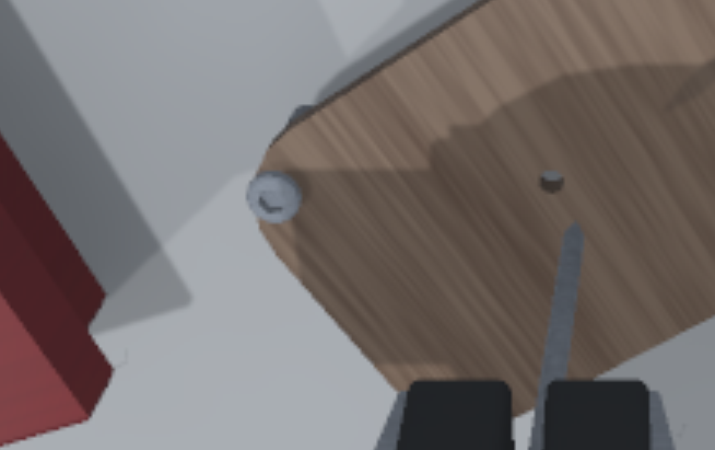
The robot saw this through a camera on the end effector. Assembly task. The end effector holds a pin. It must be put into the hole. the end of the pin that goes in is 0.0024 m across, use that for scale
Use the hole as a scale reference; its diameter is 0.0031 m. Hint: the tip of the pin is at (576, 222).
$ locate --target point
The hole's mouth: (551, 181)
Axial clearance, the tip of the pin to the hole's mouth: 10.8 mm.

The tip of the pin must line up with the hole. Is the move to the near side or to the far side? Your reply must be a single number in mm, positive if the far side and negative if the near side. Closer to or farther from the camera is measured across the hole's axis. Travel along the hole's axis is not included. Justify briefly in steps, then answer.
Tip at (576, 222), hole at (551, 181)
Gap along the axis ≈ 10.8 mm
Pushed straight in, it lands at (578, 181)
Its miss has a component of 2.8 px to the near side
Scale that way ≈ 7.53 px/mm
Offset = 2.8 / 7.53 = 0.4 mm
So: +0.4
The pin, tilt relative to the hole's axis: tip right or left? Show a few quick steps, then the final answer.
Tip at (576, 222)
30 mm back along its center line: (554, 370)
If it were straight, that would be at (569, 371)
The difference has a component of 15.2 px left
At about 10.53 px/mm, that's 15.2 / 10.53 = 1.4 mm
Its back end leans asin(1.4 / 30) = 3° that way, so its tip points right
So: Right
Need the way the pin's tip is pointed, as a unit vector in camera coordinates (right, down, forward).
[0.05, -0.58, 0.81]
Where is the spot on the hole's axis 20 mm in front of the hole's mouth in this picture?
(544, 263)
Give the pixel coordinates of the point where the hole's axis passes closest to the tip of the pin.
(547, 223)
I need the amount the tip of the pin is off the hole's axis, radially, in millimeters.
3.2 mm
